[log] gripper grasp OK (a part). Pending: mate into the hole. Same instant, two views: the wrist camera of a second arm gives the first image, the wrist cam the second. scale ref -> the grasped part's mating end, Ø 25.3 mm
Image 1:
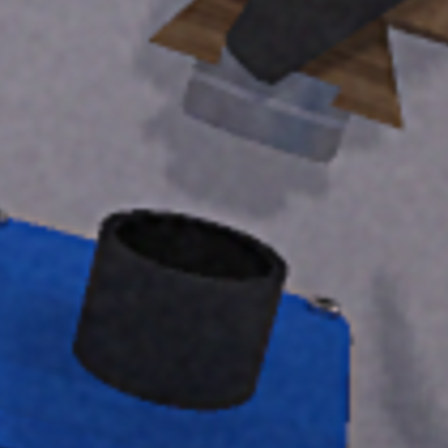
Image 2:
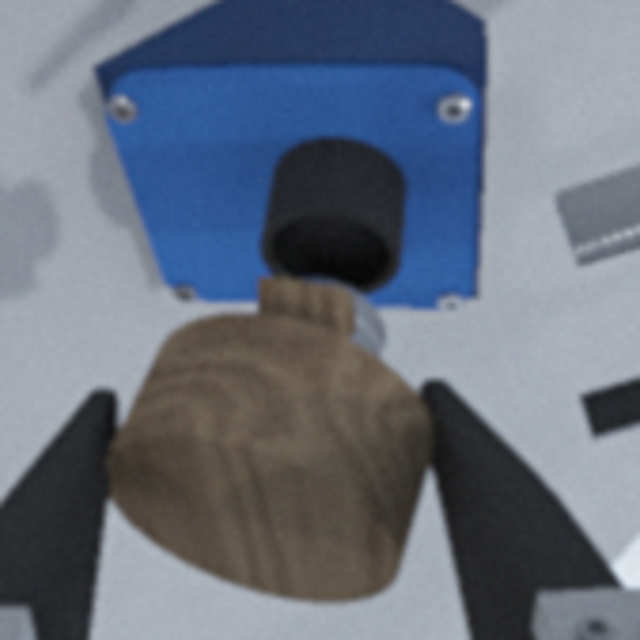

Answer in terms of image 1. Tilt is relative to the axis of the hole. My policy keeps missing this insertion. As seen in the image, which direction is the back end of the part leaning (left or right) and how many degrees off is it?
Right, 5 degrees
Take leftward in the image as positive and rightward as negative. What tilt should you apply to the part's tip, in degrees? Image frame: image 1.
-5°
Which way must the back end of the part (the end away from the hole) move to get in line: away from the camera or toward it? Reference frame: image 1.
Toward it
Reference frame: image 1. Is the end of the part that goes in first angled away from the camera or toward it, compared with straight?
toward
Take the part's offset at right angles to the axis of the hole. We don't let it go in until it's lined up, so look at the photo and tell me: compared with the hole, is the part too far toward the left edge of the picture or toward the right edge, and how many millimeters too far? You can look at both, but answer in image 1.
Toward the right edge, 5 mm
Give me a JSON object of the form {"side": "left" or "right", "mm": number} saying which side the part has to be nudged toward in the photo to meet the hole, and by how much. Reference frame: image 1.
{"side": "left", "mm": 5}
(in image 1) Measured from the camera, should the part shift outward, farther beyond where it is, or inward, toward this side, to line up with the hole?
Outward
